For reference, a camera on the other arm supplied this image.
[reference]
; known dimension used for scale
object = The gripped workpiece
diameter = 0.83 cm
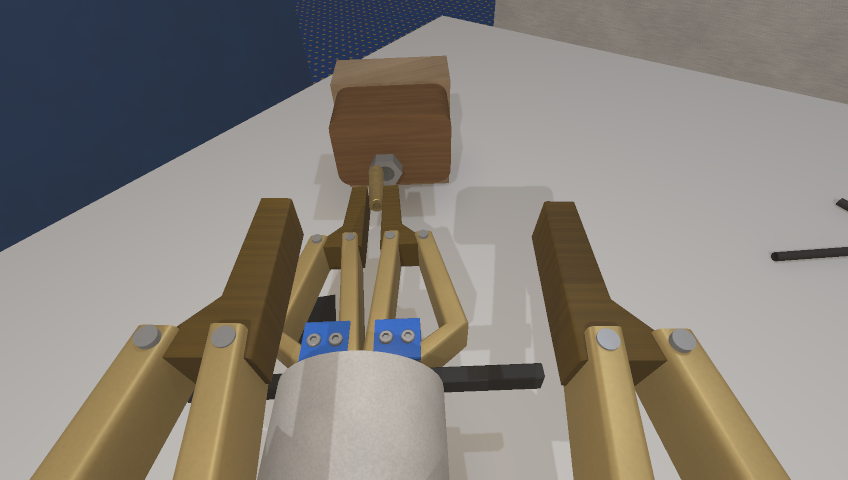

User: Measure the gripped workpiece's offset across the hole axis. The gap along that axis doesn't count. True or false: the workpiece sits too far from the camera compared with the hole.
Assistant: False

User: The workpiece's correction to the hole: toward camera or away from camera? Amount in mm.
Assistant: Away from camera, 3.7 mm.

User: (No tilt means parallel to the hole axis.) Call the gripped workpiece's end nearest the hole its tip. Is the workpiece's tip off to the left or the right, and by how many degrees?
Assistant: The left, 4°

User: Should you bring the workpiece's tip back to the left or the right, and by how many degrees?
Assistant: The right, 4°

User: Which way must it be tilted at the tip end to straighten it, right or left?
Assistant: right

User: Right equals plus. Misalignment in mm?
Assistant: -5.6 mm

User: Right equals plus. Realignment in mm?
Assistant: 5.6 mm

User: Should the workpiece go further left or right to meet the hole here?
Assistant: right
